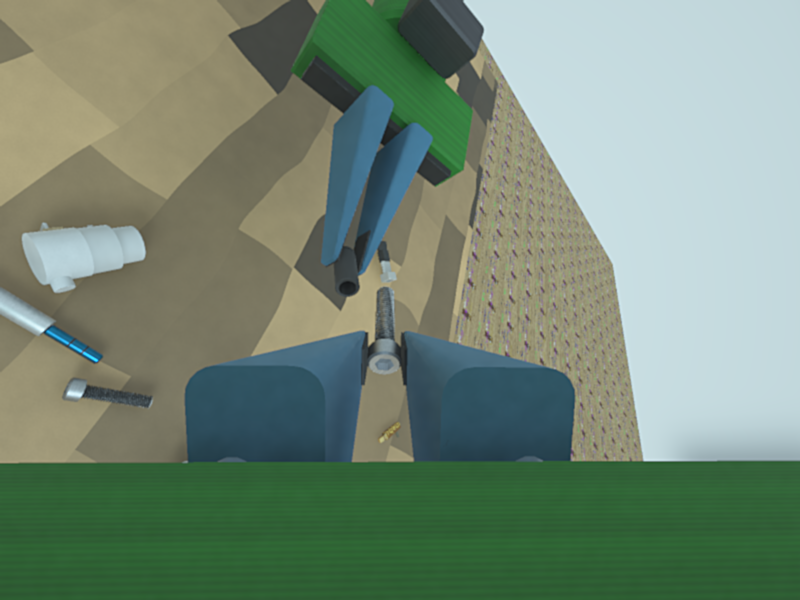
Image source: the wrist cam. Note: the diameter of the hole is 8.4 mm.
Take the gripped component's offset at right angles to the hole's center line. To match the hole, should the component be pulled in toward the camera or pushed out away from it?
Pushed out

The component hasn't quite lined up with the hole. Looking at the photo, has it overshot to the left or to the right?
It has overshot to the right.

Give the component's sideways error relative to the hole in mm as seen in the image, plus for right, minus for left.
+16.4 mm

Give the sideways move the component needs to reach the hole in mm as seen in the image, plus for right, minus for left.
-16.4 mm

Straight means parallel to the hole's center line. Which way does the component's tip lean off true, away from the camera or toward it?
Away

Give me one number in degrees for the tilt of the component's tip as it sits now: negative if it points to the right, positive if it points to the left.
-9°

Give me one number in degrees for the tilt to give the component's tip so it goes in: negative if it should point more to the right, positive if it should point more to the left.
+9°

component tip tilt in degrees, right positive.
9
